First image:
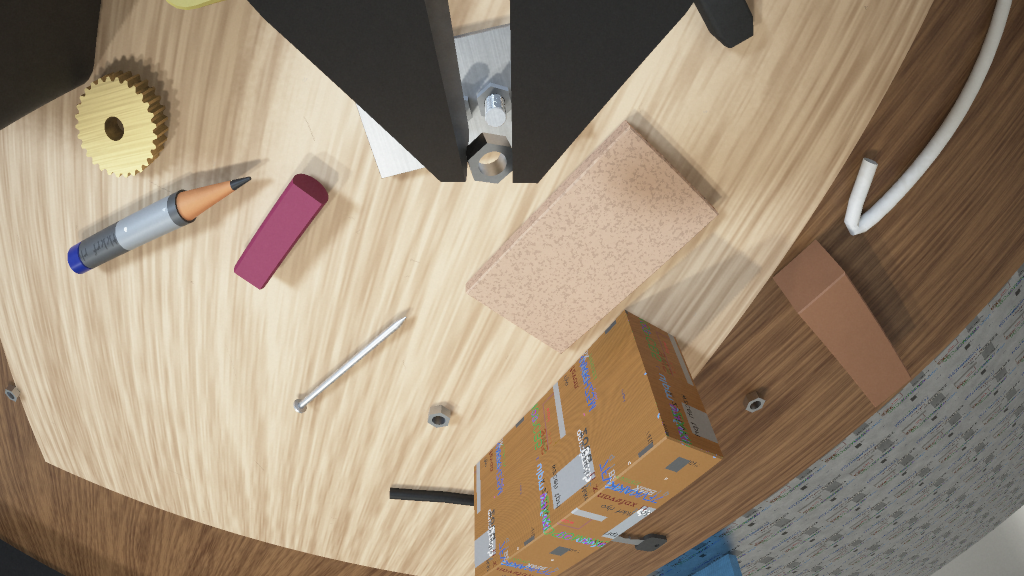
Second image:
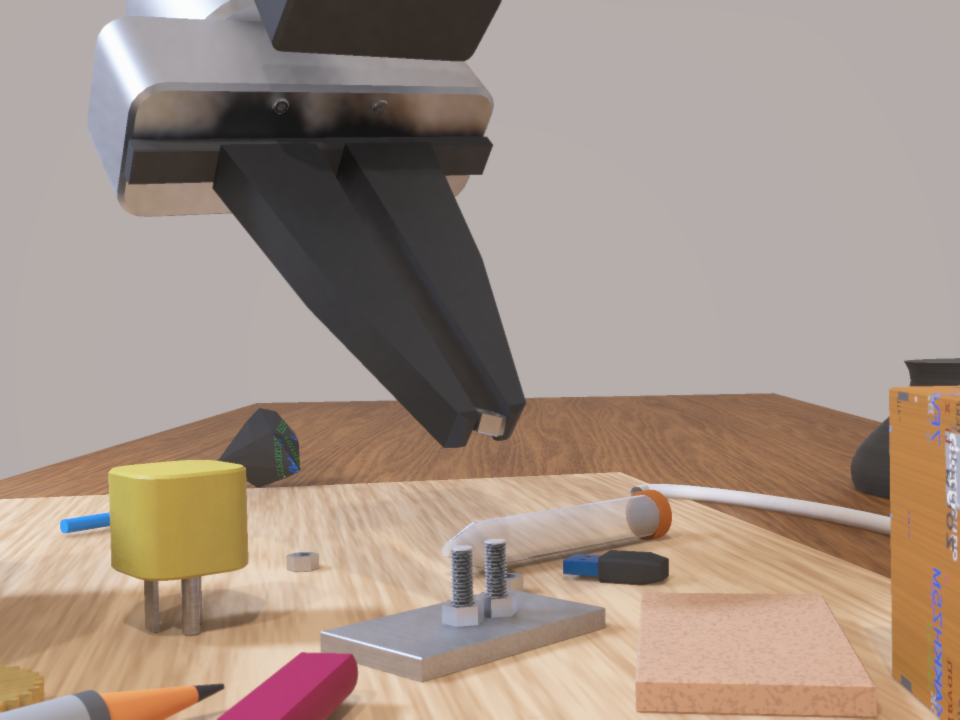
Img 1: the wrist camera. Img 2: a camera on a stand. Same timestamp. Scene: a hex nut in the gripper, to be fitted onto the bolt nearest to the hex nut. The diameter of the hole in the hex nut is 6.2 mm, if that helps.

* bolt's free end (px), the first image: (495, 117)
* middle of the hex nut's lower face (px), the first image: (487, 152)
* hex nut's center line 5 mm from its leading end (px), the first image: (492, 163)
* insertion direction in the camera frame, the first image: [-0.05, -0.58, 0.82]
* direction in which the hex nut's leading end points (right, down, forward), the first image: [-0.26, -0.70, 0.67]
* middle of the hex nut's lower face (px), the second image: (483, 431)
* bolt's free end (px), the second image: (495, 540)
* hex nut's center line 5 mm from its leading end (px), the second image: (487, 412)
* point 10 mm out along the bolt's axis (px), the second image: (494, 503)
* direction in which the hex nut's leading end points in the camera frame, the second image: [-0.25, 0.96, 0.07]
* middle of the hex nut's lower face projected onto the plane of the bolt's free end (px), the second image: (485, 541)
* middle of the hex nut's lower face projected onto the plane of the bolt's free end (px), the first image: (486, 114)

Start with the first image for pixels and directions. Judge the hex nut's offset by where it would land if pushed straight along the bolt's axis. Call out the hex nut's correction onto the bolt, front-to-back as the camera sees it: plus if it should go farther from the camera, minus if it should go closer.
+1.0 mm

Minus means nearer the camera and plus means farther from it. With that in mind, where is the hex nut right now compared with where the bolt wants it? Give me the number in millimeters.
-1.0 mm

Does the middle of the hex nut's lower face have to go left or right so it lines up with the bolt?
right

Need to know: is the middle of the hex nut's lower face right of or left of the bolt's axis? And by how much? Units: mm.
2.5 mm left

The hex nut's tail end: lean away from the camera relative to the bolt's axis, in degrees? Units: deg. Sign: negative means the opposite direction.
11

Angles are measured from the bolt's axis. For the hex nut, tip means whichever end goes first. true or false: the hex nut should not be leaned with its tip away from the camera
false

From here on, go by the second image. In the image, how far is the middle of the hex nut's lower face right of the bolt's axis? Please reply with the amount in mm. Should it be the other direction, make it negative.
-2.6

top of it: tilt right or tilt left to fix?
left

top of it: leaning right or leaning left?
right
